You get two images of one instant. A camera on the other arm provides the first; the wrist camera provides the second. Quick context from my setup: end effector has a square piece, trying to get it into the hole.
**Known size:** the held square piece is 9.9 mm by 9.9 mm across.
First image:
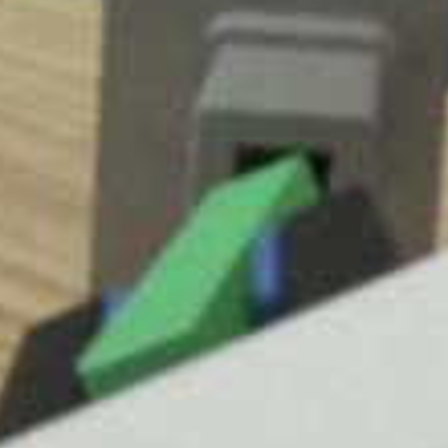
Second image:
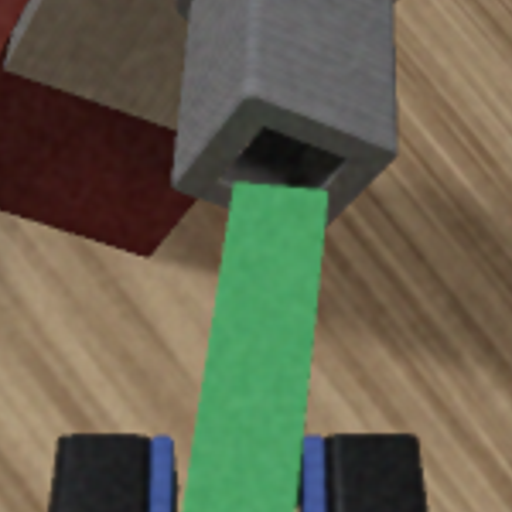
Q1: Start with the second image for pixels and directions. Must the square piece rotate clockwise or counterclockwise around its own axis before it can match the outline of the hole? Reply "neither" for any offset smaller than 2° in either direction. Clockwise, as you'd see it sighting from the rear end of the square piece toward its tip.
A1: Clockwise
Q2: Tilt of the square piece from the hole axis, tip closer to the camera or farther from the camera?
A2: Farther
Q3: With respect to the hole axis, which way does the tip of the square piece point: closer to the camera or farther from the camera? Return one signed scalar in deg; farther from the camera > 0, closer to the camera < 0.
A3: 4
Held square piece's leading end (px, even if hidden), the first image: (277,215)
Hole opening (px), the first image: (281,197)
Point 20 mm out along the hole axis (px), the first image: (269,254)
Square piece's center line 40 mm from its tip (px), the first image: (207,328)
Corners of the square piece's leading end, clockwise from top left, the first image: (220,192), (300,160), (334,238), (255,269)
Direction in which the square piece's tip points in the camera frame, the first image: [0.02, -0.13, 0.99]
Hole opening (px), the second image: (282,171)
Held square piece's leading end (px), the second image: (280,214)
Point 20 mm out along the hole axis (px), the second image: (276,322)
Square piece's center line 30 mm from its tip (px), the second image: (249,449)
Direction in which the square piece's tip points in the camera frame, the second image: [0.11, -0.85, 0.52]
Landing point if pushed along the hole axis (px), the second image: (281,172)
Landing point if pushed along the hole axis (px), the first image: (280,199)
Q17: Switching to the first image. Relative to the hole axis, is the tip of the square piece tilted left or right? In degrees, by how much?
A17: Right, 5°
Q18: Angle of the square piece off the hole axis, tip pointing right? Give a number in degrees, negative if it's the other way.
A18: 5
